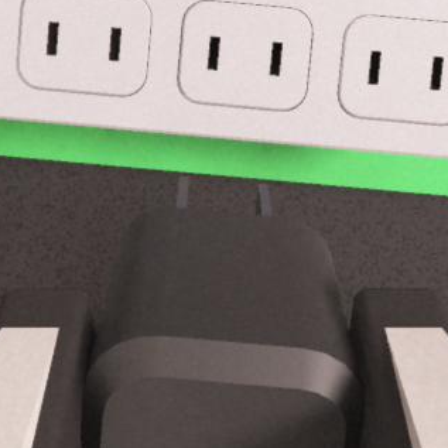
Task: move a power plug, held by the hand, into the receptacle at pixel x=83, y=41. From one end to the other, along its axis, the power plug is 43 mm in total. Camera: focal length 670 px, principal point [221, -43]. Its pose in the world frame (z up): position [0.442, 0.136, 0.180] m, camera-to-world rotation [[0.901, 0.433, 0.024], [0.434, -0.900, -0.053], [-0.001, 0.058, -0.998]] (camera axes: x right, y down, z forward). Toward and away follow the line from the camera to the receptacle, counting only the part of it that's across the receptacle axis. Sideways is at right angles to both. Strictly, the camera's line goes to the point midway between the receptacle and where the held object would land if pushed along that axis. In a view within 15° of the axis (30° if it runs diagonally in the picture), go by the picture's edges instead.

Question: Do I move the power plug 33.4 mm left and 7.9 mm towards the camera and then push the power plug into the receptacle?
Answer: Not yet. Swing the power plug's back end 4 degrees left and 9 degrees towards the camera, pivoting on its tip. Then make that move, and slide it straight in.
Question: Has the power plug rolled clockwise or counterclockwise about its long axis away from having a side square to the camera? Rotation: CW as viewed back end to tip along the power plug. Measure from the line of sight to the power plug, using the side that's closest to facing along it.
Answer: Clockwise
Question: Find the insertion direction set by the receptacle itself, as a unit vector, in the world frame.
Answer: [0.00, 0.00, -1.00]
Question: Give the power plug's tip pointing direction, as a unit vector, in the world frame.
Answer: [-0.08, 0.16, -0.98]
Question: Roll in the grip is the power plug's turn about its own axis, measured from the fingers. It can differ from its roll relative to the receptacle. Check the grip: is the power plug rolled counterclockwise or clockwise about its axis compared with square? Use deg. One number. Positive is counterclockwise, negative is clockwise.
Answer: -6
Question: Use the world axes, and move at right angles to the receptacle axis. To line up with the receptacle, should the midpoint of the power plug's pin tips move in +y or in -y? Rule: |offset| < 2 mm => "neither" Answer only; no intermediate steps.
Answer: +y
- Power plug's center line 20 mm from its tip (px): [221, 283]
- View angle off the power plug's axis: 33 degrees
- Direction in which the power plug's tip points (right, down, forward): [0.00, -0.23, 0.97]
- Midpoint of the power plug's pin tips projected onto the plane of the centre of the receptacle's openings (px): [222, 138]
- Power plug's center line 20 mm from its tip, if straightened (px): [221, 258]
